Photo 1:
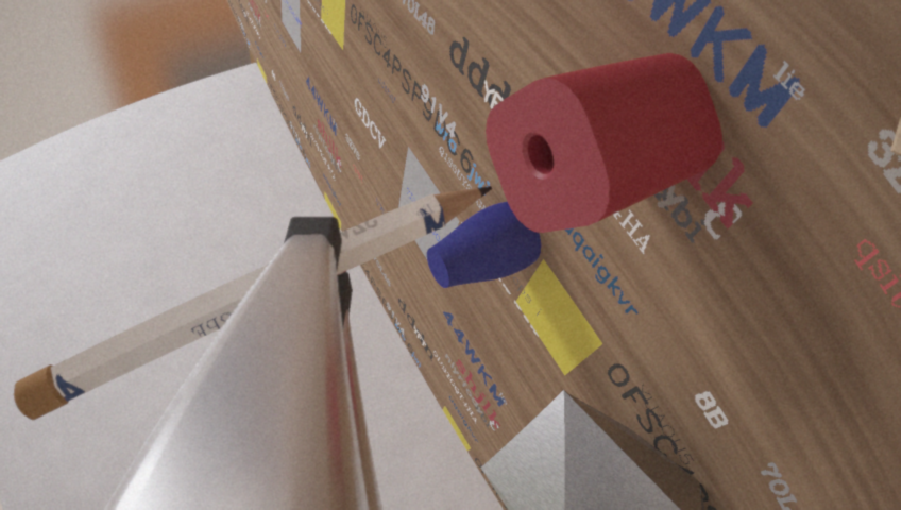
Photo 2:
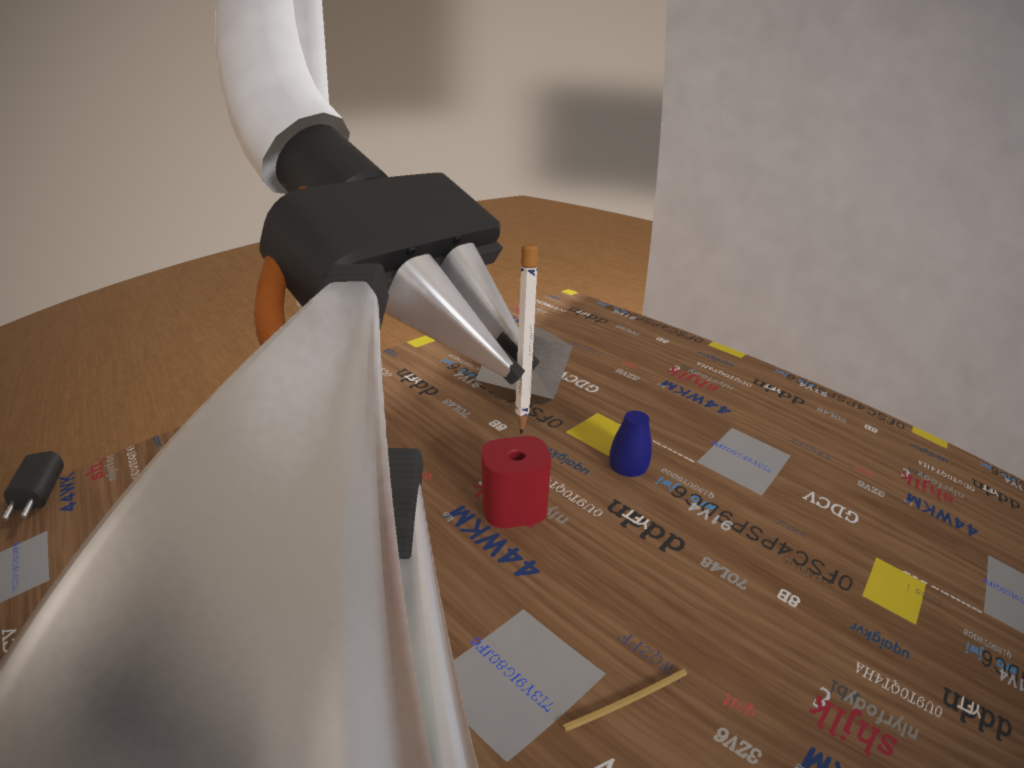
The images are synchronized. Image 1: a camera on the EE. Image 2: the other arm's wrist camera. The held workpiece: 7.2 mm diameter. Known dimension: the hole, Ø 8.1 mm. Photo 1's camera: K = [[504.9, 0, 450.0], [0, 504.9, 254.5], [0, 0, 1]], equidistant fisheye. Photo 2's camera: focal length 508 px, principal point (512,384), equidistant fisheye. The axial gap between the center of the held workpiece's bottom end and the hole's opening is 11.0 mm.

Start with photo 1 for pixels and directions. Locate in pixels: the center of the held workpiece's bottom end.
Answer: (491,187)
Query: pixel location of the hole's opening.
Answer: (537,155)
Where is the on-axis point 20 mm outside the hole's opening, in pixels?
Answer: (451,186)
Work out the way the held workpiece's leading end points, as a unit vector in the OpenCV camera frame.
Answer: [0.84, -0.40, 0.37]
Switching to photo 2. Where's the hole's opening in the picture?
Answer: (517,454)
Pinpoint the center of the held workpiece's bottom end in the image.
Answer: (521,433)
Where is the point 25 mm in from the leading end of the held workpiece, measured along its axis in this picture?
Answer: (523,389)
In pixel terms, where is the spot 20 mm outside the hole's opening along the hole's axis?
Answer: (518,422)
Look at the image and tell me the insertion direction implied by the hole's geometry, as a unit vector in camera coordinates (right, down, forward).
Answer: [-0.02, 0.87, 0.49]
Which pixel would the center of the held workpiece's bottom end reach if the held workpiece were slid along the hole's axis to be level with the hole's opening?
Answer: (520,450)
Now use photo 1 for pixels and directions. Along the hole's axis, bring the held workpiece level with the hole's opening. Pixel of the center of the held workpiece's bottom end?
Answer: (535,171)
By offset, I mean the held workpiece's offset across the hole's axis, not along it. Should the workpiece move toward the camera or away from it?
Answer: toward
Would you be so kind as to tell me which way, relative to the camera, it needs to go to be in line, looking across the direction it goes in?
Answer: Toward the camera
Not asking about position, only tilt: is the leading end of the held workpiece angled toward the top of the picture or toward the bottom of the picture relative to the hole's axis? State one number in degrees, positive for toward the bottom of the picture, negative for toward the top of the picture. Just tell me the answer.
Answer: -2
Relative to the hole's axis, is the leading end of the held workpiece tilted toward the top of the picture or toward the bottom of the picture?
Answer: up
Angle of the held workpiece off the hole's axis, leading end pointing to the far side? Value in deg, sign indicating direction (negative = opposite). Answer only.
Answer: -1
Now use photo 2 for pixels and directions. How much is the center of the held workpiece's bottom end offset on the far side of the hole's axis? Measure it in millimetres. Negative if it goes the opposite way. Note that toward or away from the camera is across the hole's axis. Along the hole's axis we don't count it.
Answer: +3
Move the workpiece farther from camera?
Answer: No
